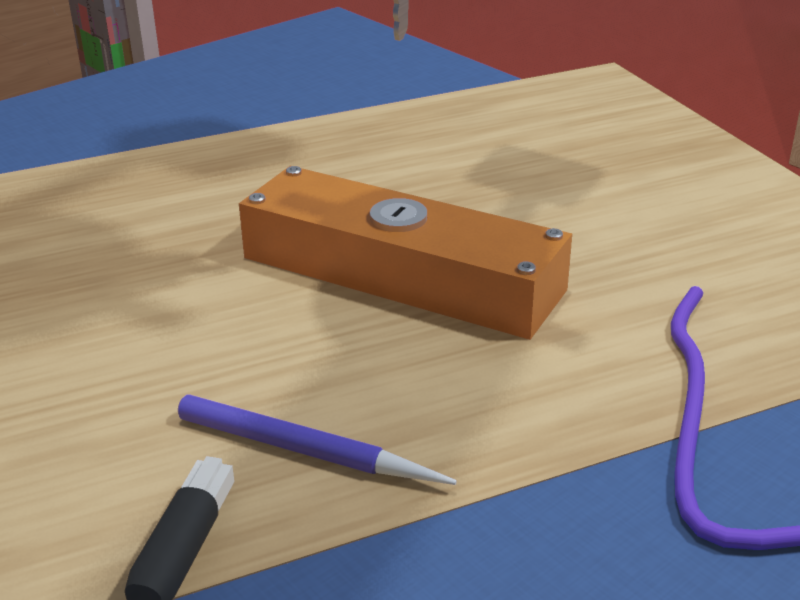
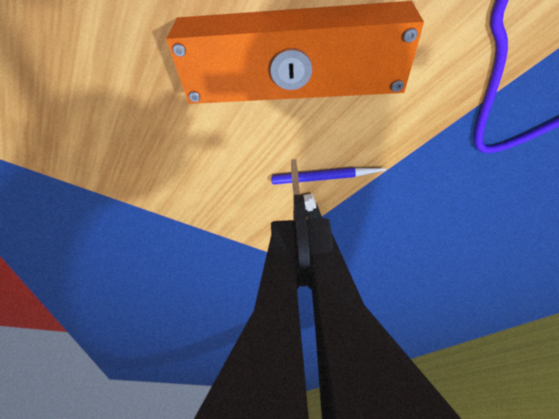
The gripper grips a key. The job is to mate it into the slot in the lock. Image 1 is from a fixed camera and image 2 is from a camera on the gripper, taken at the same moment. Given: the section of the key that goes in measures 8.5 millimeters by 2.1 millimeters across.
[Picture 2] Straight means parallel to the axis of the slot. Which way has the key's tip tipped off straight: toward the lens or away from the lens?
Toward the lens, by 2°.
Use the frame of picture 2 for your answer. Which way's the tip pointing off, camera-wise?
Toward the camera.
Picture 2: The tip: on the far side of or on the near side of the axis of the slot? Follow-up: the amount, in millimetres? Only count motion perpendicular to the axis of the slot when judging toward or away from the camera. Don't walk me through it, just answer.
Near side, 0.7 mm
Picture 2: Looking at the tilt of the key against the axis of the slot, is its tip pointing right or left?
Left
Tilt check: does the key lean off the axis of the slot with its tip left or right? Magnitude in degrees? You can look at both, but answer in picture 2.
Left, 3 degrees
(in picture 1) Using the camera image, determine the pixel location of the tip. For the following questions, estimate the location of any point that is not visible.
[399, 39]
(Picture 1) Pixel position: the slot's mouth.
[398, 211]
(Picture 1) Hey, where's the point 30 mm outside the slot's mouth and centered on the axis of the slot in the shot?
[397, 142]
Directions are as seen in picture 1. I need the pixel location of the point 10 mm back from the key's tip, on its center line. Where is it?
[399, 12]
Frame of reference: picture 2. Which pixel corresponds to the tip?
[293, 161]
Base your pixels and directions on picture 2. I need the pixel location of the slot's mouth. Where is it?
[291, 71]
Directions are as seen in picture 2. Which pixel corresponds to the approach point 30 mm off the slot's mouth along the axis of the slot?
[291, 103]
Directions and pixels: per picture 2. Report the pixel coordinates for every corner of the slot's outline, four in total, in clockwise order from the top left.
[288, 63], [293, 63], [293, 78], [289, 78]
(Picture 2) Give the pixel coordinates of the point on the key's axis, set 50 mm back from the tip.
[303, 275]
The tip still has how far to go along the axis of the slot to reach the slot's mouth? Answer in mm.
70.9 mm
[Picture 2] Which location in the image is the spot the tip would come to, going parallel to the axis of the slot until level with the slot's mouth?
[292, 69]
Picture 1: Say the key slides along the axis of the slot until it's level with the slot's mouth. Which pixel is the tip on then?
[401, 211]
